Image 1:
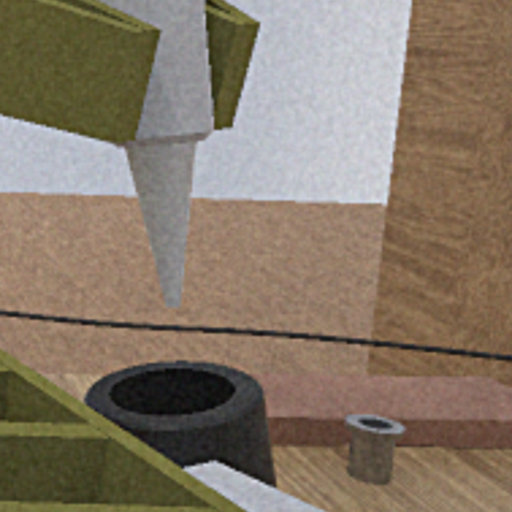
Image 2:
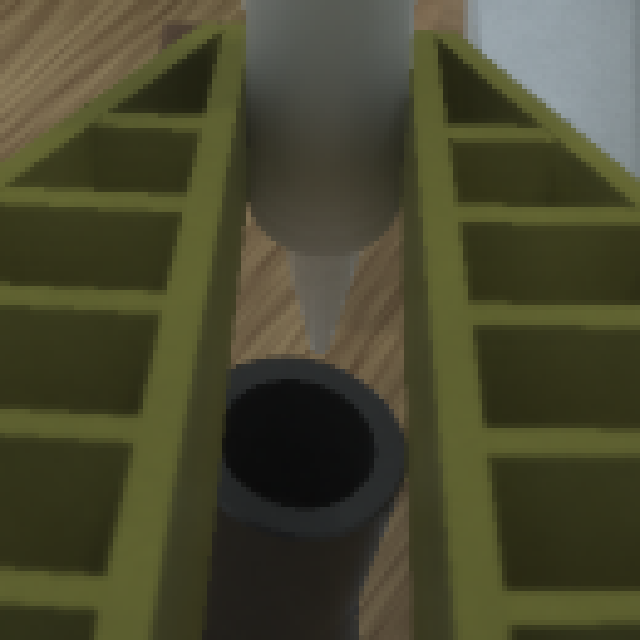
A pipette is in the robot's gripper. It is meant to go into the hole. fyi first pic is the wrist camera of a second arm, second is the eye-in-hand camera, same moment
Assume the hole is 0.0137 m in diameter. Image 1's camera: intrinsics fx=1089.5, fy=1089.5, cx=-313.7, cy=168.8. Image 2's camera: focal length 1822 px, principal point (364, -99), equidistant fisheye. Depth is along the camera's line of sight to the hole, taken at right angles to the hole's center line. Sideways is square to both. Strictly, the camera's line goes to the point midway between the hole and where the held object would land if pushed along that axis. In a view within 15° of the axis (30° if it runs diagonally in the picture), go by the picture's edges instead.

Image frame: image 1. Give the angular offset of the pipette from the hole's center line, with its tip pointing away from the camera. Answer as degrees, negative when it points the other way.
-8

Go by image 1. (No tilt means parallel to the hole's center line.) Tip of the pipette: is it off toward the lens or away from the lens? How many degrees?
Toward the lens, 8°

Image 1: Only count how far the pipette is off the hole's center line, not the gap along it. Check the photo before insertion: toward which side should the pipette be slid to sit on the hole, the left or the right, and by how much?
The left, 1.6 mm

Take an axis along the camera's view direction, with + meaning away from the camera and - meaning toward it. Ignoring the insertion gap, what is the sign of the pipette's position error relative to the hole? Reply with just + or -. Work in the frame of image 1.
-

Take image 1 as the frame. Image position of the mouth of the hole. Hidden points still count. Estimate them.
(170, 391)

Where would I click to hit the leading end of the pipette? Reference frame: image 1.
(173, 306)

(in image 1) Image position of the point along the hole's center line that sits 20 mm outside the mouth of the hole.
(145, 227)

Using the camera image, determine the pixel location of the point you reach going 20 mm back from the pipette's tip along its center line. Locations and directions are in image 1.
(159, 131)

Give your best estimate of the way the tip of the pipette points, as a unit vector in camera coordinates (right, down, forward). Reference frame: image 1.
[0.10, 0.99, 0.04]

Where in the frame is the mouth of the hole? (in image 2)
(297, 442)

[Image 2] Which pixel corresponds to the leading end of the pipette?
(319, 346)

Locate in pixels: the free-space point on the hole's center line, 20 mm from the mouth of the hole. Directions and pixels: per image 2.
(338, 300)

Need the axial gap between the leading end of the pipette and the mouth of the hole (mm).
10.9

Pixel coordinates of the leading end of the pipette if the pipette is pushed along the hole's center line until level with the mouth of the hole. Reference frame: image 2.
(298, 421)

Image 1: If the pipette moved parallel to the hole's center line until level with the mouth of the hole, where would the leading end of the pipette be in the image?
(186, 396)

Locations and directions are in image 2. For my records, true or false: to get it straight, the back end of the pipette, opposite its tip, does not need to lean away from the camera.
False

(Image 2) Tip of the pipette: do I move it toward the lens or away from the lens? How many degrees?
Toward the lens, 5°
